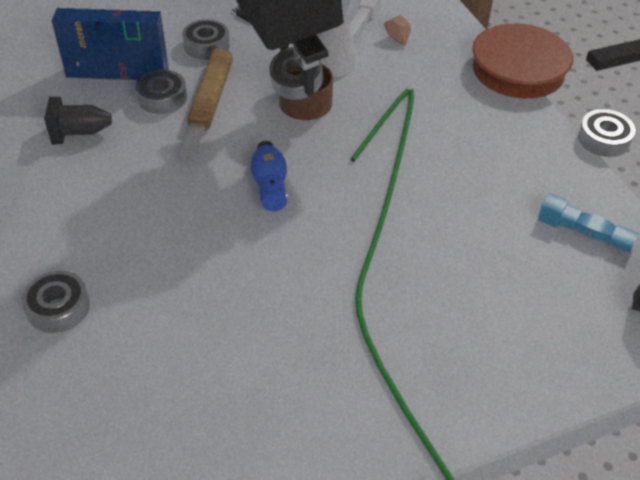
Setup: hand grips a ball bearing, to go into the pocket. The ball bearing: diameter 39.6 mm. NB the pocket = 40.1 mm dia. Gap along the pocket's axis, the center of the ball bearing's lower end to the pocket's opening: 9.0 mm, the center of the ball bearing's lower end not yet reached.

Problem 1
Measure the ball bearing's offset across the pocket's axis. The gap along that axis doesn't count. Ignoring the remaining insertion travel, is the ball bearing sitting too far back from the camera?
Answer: No.
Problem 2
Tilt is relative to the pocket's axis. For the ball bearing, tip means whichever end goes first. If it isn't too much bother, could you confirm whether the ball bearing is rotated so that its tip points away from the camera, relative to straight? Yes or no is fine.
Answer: Yes
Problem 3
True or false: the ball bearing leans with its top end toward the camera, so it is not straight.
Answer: True
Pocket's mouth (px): (305, 77)
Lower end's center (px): (296, 78)
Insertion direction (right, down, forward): [-0.01, 0.66, 0.75]
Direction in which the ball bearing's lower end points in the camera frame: [0.07, 0.46, 0.88]
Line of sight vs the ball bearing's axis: 39°
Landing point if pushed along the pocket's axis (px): (296, 88)
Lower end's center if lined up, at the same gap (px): (305, 67)
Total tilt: 15°
